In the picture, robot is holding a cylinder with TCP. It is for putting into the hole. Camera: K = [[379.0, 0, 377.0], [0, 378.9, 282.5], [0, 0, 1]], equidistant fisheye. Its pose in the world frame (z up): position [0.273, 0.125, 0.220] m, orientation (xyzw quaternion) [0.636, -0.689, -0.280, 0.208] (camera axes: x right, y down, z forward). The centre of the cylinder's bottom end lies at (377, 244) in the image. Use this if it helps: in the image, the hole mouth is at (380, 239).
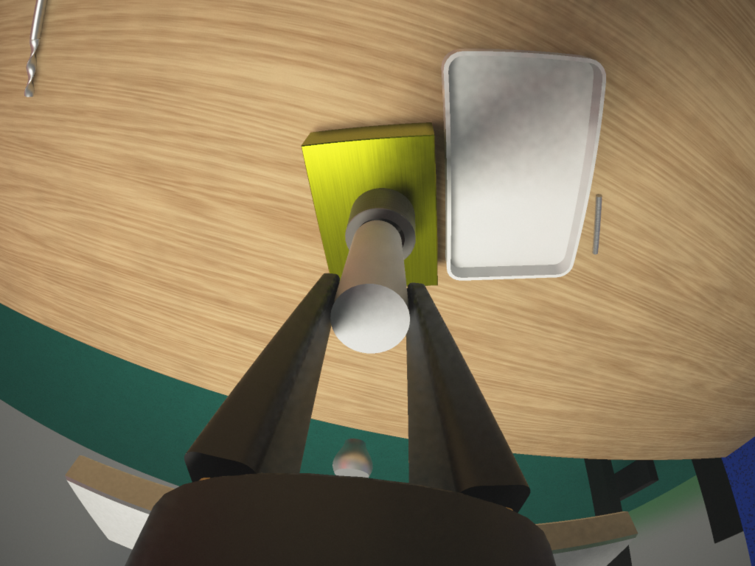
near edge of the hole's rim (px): (382, 218)
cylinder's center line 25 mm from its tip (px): (375, 260)
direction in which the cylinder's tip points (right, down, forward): [0.03, -0.39, 0.92]
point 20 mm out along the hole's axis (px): (377, 261)
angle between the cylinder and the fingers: 0°
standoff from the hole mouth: 5 mm
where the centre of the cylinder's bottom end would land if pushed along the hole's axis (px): (377, 238)

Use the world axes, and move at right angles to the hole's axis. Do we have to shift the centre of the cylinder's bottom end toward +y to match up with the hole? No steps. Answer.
no

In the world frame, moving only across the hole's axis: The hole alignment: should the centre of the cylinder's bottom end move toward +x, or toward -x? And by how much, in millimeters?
0 mm

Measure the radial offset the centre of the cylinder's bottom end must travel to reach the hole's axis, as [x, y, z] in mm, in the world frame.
[-0.4, -1.3, 0.0]

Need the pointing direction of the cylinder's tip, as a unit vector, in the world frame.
[-0.29, 0.07, -0.95]

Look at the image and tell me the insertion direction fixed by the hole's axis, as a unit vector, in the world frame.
[0.00, 0.00, -1.00]

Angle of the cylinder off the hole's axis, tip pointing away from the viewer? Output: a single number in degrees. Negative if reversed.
18

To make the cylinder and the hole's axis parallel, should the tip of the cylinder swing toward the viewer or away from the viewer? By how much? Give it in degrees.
18° toward
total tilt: 18°
